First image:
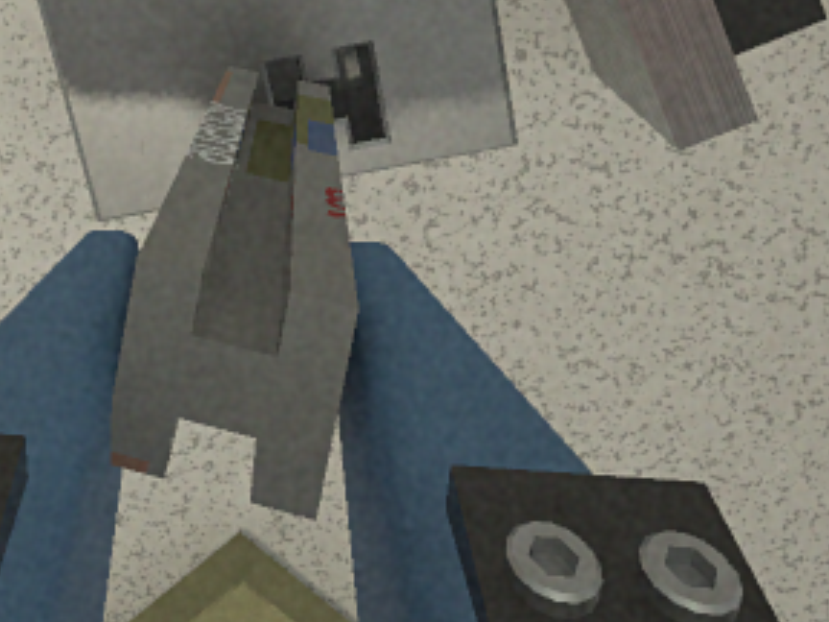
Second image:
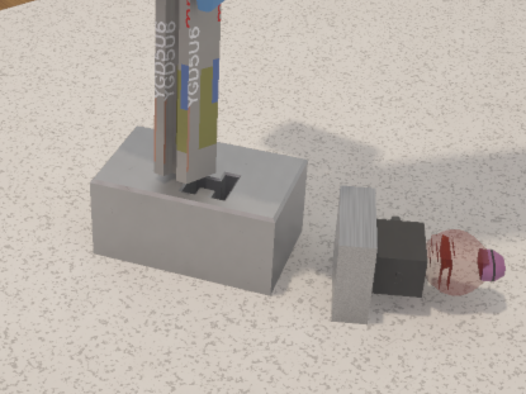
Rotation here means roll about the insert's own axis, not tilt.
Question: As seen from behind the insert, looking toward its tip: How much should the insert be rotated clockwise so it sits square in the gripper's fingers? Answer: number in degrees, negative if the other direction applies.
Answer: -9
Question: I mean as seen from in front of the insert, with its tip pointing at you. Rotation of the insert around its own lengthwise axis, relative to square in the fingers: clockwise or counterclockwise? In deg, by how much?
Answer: 9° counterclockwise
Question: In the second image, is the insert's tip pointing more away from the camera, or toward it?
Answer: away
